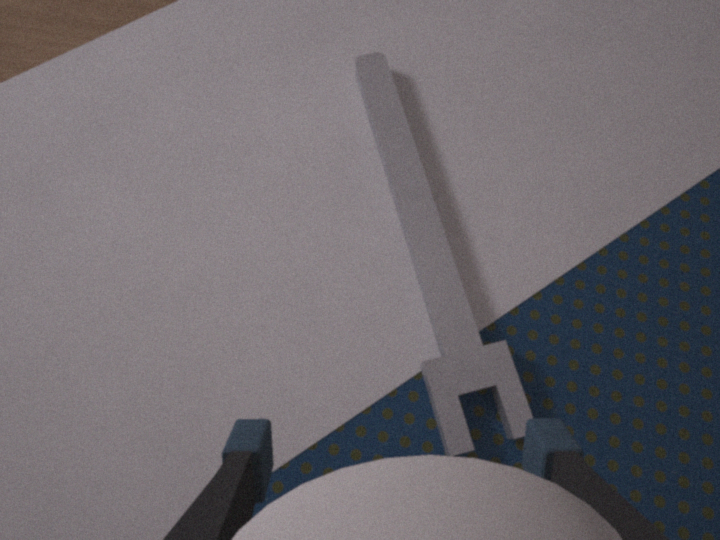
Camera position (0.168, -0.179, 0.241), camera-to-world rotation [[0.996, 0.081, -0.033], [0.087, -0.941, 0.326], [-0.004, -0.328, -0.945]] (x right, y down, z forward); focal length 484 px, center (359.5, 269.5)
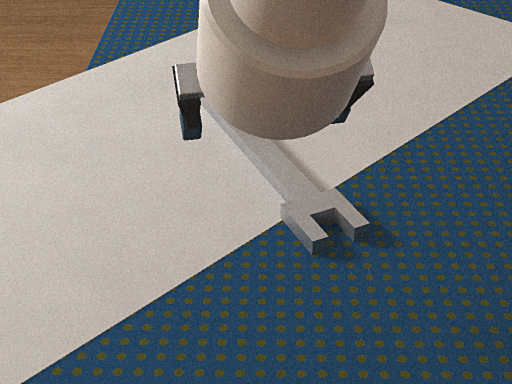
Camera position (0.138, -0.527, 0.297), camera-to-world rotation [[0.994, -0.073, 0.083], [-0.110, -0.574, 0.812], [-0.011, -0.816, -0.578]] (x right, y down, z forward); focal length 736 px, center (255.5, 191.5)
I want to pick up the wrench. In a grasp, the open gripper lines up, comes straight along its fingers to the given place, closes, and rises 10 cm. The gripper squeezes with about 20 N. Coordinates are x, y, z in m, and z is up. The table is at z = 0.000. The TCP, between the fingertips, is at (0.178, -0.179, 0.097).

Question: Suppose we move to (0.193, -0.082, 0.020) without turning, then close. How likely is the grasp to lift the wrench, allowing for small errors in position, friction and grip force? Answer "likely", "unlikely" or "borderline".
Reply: unlikely

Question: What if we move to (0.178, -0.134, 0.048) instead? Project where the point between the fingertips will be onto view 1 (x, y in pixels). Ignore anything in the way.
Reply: (396, 323)

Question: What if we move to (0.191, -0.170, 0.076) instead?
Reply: (434, 414)
